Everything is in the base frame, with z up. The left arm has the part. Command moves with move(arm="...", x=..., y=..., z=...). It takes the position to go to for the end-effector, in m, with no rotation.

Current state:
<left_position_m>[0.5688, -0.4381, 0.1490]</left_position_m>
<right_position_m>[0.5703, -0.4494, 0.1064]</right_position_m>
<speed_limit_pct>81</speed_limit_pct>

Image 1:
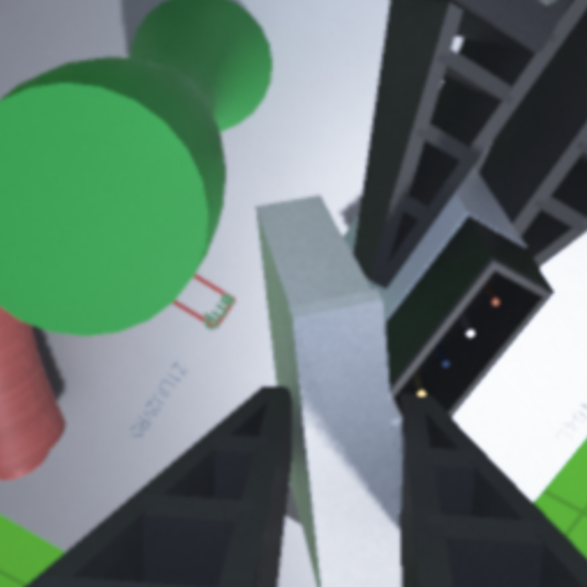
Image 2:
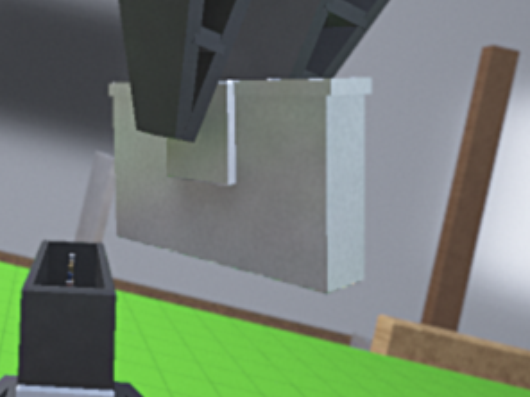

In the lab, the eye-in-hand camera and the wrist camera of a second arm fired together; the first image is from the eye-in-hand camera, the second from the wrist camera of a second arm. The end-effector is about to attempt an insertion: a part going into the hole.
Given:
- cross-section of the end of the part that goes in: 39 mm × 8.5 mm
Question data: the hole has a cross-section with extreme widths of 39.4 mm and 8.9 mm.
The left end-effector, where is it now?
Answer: [0.5688, -0.4381, 0.1490]

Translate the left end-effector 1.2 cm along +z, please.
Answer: move(arm="left", x=0.5688, y=-0.4381, z=0.1610)
